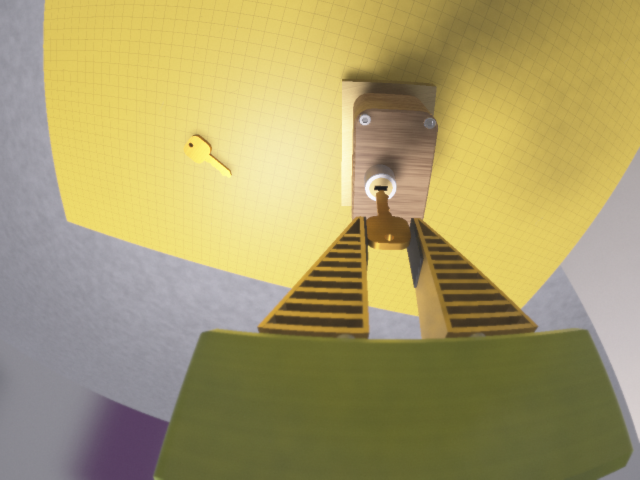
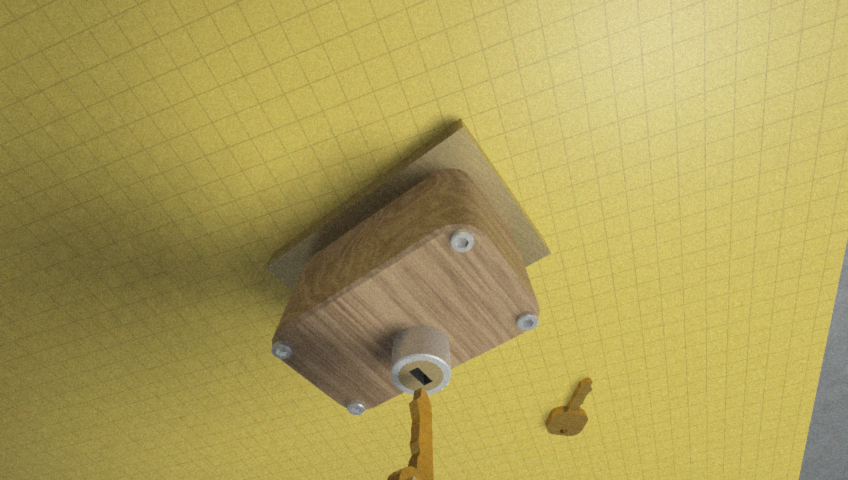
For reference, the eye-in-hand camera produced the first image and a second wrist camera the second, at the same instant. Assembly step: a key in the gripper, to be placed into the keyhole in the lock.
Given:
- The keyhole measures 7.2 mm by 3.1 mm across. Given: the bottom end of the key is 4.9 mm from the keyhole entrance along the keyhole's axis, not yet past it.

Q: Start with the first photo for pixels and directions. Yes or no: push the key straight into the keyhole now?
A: Yes. It's lined up and straight, so slide it straight in.
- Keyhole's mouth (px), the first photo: (380, 188)
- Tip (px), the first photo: (381, 192)
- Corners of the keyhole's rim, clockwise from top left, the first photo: (374, 185), (387, 185), (387, 191), (374, 190)
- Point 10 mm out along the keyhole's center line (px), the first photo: (382, 198)
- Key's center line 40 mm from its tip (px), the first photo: (388, 242)
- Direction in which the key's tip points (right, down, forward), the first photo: [0.07, -0.62, 0.78]
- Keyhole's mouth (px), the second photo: (420, 376)
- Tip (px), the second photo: (420, 391)
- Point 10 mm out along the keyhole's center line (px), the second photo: (420, 407)
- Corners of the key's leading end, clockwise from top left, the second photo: (414, 391), (421, 387), (426, 391), (418, 395)
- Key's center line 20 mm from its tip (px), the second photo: (420, 464)
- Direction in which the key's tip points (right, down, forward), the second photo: [-0.01, -0.52, 0.85]
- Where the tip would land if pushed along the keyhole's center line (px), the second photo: (420, 376)
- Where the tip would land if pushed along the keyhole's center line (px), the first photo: (380, 187)
